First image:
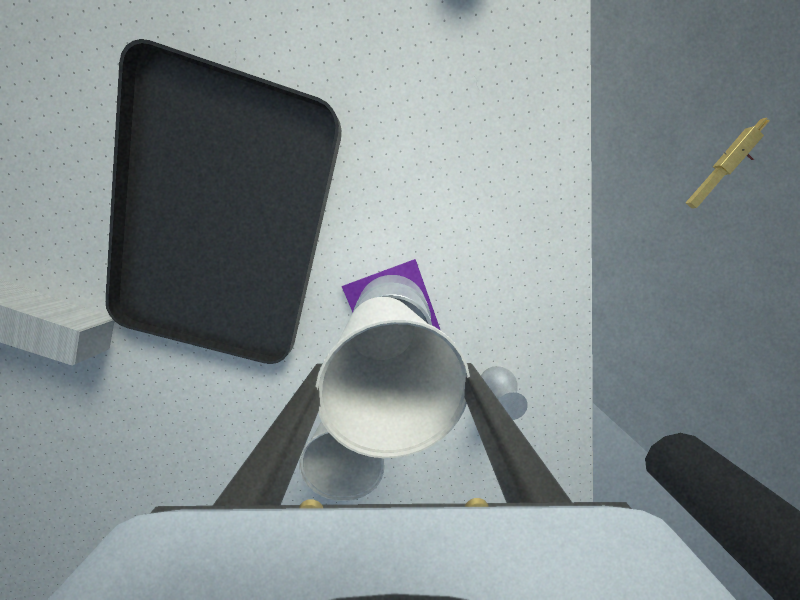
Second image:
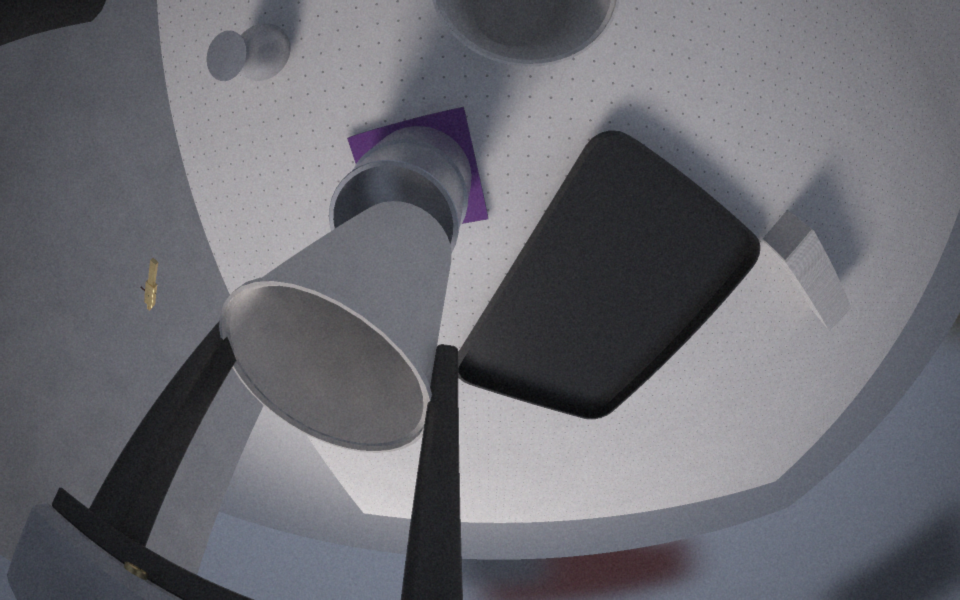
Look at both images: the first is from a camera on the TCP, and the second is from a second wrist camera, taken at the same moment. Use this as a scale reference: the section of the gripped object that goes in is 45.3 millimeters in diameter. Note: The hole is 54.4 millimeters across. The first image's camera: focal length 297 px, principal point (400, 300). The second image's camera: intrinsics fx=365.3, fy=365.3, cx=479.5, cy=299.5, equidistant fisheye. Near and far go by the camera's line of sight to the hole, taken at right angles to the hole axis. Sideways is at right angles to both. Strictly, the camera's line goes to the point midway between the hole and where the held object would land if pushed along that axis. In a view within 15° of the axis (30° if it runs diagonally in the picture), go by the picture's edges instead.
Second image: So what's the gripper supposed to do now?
Tilt the gripped object's rear end 6 degrees right, pivoting on its leading end. Shift the gripped object 8.2 mm left and 4.9 mm closer to the camera. Then guide it straight in.
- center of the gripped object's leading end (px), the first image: (382, 329)
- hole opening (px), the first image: (391, 335)
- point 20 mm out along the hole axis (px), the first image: (390, 347)
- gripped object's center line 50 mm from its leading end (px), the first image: (389, 364)
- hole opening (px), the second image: (391, 225)
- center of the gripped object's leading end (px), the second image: (399, 251)
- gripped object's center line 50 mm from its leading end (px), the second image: (350, 325)
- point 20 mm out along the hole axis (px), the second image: (379, 247)
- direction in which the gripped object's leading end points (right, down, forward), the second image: [0.14, -0.57, 0.81]
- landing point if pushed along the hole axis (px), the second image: (403, 242)
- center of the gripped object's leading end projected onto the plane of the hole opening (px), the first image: (382, 325)
